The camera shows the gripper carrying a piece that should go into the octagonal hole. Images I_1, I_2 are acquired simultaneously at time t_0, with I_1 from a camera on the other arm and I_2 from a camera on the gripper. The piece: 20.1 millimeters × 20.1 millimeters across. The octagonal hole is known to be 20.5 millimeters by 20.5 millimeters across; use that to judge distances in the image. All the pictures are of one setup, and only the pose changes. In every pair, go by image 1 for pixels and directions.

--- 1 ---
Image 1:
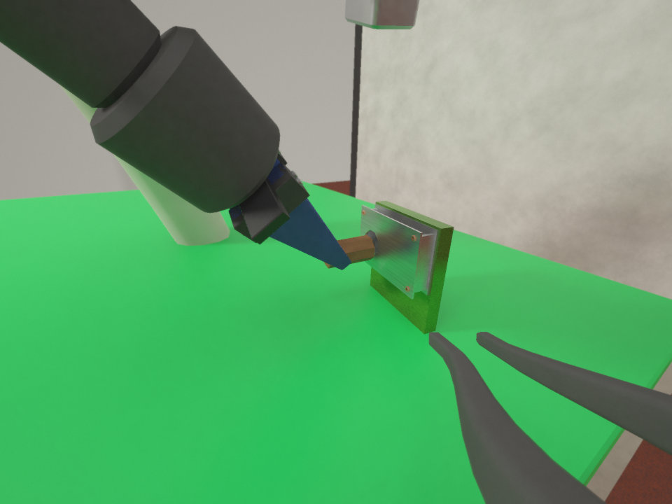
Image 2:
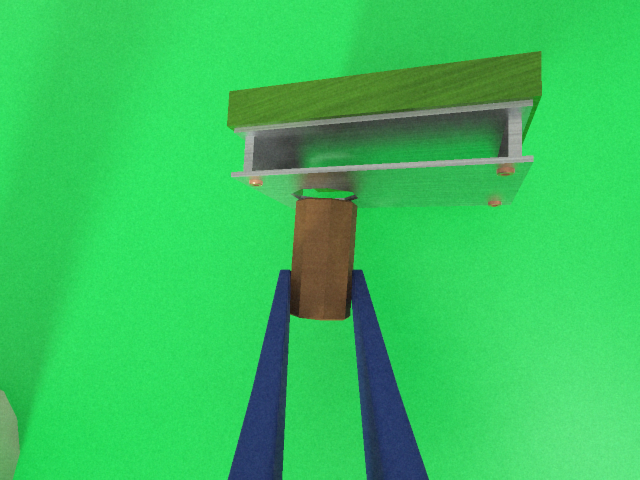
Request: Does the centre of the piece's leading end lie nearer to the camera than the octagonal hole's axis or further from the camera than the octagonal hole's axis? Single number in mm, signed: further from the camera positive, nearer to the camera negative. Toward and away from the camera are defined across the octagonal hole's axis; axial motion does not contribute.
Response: 2.0

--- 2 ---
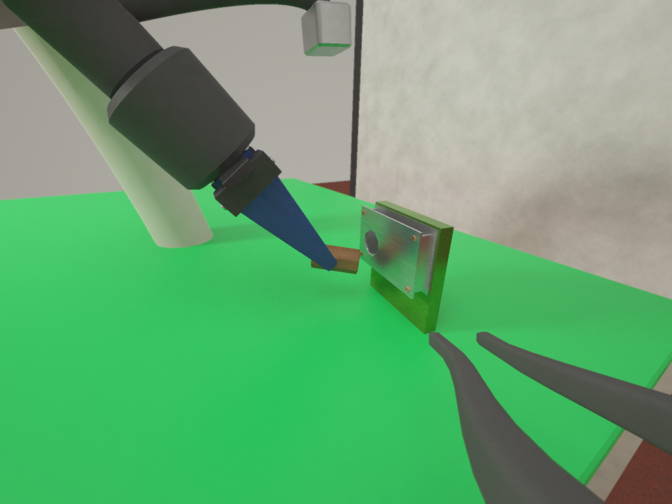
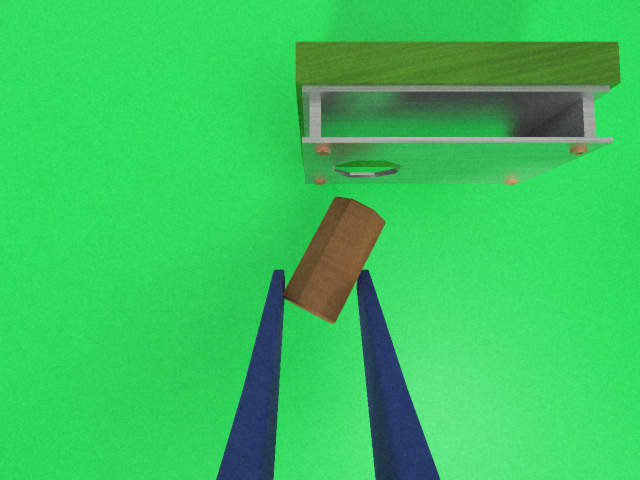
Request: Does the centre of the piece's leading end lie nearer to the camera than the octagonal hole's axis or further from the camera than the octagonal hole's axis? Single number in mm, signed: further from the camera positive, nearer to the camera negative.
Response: 7.5
